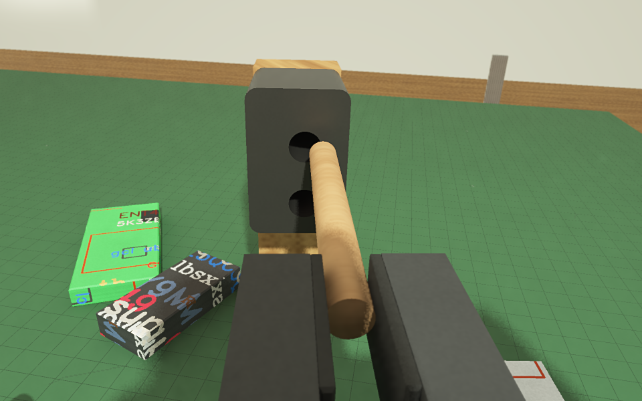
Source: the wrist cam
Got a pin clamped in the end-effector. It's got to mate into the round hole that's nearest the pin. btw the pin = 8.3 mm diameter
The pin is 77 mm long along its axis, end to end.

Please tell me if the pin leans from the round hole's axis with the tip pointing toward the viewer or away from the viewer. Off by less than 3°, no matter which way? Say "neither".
neither
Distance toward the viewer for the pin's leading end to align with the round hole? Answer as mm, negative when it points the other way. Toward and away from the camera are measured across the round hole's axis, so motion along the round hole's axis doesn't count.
0
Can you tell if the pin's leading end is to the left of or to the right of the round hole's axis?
right
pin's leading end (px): (322, 154)
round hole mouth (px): (304, 147)
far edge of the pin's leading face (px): (324, 166)
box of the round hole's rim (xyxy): [288, 131, 321, 162]
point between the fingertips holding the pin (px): (343, 288)
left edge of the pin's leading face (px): (309, 155)
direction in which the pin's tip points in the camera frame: [-0.05, -0.43, 0.90]
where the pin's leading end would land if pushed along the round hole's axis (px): (321, 145)
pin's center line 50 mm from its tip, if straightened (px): (336, 234)
